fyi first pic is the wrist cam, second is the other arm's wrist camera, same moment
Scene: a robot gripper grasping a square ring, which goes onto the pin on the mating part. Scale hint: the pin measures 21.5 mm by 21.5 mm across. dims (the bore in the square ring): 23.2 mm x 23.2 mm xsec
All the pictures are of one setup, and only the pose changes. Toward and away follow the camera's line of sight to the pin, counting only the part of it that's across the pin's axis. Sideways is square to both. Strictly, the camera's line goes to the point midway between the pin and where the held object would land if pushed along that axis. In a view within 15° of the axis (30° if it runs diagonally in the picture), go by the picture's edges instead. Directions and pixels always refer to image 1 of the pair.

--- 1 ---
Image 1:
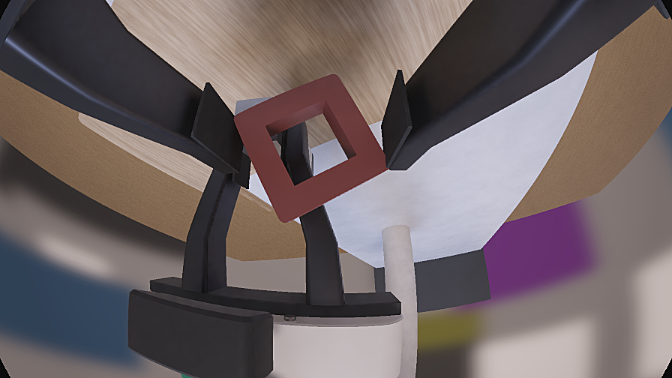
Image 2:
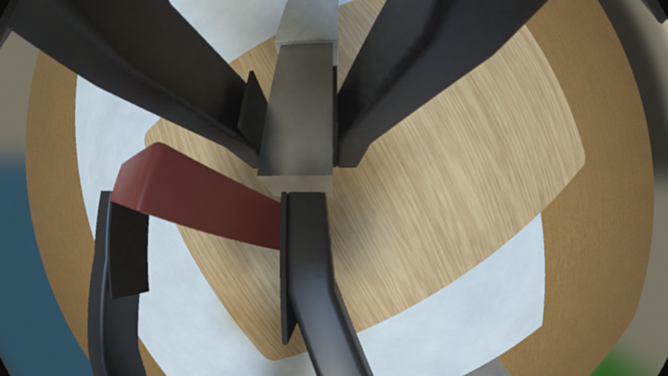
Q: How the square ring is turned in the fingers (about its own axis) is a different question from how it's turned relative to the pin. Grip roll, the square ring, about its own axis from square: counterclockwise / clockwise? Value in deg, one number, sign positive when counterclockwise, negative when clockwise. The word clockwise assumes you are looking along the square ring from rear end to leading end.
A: 28
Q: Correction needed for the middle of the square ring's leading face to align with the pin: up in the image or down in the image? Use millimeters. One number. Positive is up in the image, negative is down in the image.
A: 16.7
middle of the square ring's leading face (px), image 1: [309, 149]

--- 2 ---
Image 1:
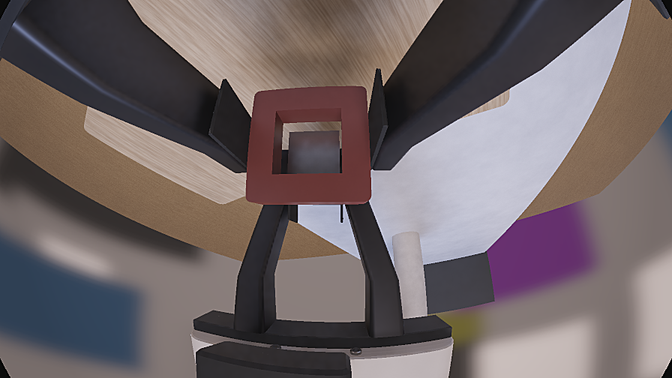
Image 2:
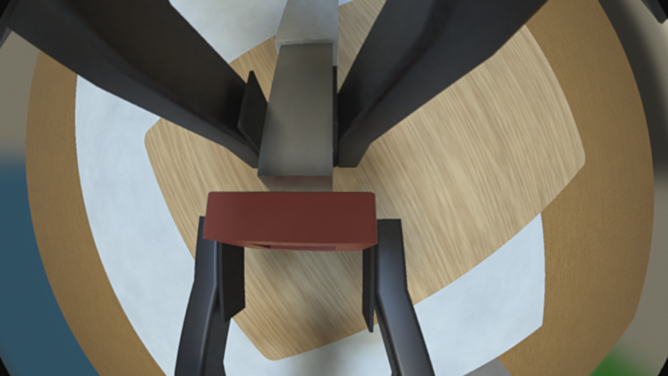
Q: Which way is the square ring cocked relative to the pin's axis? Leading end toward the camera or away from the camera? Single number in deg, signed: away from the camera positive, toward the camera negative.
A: 0
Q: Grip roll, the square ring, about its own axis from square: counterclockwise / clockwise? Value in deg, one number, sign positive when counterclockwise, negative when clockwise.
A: 0
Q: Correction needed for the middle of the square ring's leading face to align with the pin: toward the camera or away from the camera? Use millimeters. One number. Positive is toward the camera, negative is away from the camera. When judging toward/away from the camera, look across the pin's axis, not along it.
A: 0.0
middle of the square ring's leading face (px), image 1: [311, 149]

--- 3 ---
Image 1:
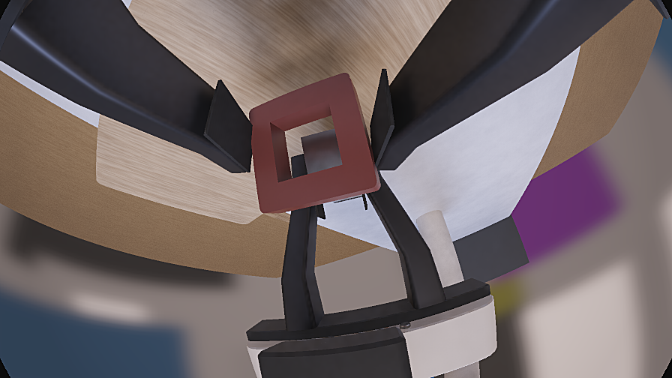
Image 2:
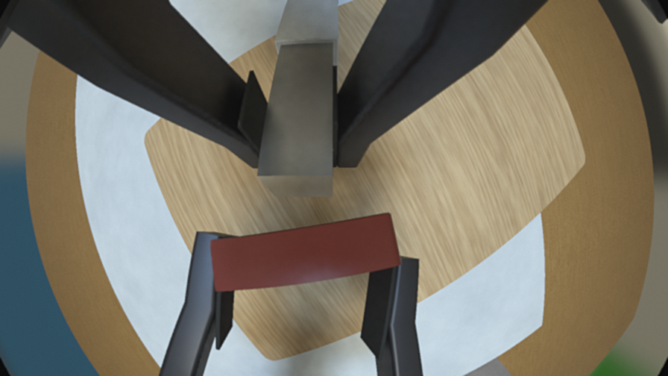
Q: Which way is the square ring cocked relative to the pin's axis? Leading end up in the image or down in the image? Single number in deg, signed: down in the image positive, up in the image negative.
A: -2
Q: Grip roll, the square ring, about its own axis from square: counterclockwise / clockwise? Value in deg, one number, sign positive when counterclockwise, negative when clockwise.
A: 11
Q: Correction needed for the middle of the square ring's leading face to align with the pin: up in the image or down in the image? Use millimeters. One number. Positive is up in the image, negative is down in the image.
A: 2.8
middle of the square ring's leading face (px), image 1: [315, 149]

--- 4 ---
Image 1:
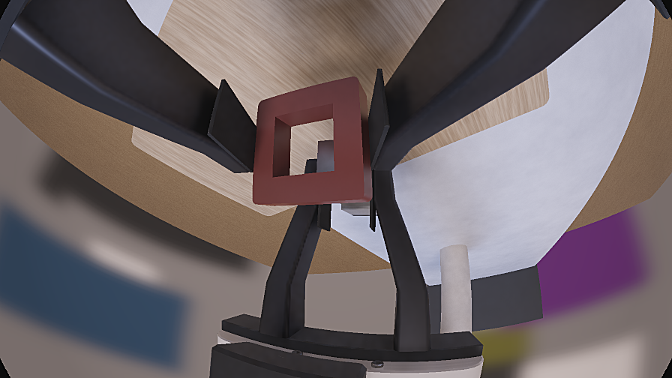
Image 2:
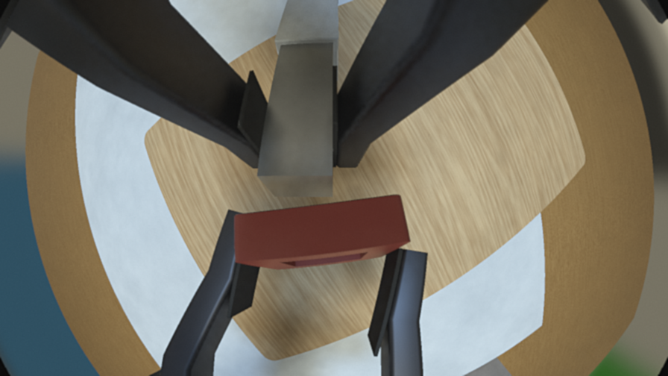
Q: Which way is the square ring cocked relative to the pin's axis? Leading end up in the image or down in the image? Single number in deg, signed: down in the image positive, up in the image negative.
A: -4
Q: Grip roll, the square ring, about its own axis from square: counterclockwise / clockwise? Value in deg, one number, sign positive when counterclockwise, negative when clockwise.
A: 1
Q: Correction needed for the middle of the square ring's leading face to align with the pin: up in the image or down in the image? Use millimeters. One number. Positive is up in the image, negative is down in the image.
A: -2.4
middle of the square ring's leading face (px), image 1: [316, 149]

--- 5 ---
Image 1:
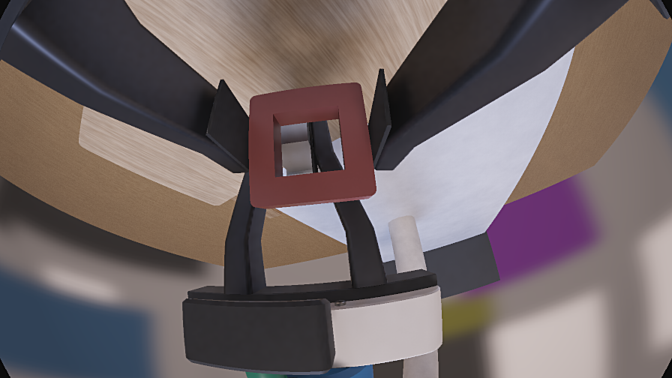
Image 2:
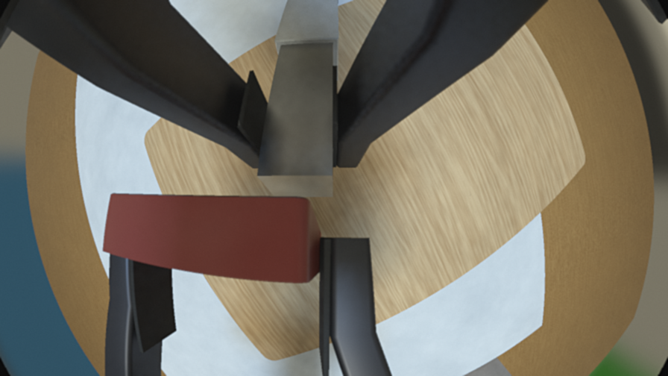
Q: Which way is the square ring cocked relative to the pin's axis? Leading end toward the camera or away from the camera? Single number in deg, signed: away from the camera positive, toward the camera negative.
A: 0
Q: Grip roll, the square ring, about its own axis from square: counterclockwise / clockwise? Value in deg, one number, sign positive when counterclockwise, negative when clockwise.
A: 5
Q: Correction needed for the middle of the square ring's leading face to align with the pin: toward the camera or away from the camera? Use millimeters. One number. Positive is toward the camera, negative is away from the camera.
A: -23.4
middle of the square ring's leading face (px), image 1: [311, 149]

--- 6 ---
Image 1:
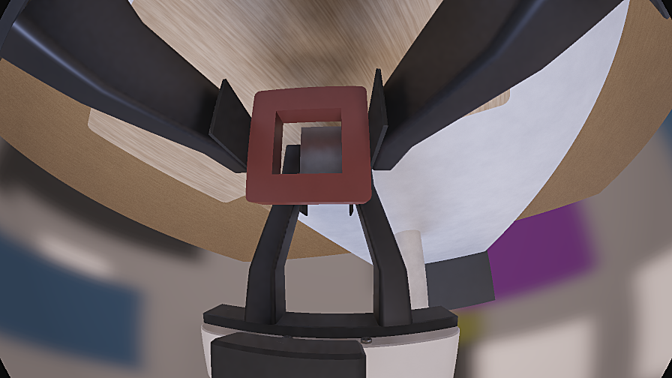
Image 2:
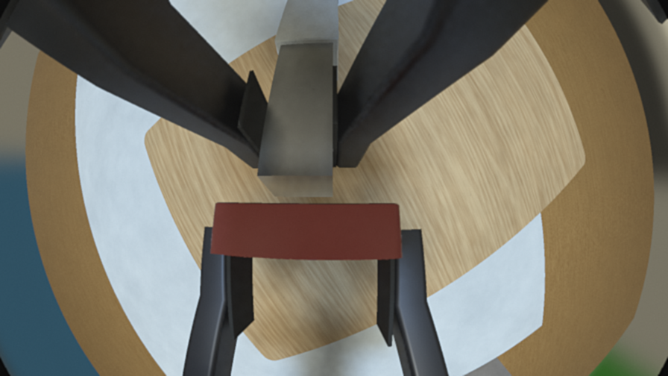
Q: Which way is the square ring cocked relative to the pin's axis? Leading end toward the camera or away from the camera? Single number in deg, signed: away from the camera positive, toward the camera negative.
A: 0
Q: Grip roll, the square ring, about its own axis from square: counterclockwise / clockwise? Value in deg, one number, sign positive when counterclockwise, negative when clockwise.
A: 0
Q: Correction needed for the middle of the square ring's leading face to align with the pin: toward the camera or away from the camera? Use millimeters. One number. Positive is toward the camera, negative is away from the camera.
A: -2.0
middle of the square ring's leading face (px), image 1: [311, 149]
